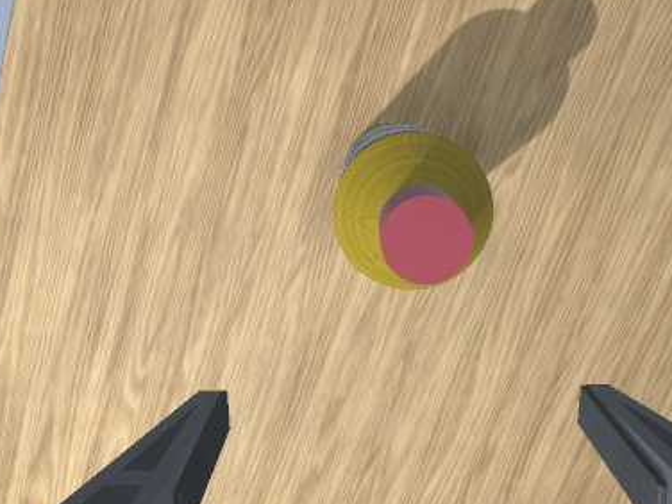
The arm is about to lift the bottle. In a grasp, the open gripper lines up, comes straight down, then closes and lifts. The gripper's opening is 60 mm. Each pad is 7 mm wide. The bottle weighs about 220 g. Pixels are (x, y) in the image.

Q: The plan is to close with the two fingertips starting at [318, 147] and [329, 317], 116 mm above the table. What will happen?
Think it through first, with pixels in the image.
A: Way in: clear.
Between the pads: nothing. They close 15 mm to the side of it.
Answer: The fingers miss it, and close on air.
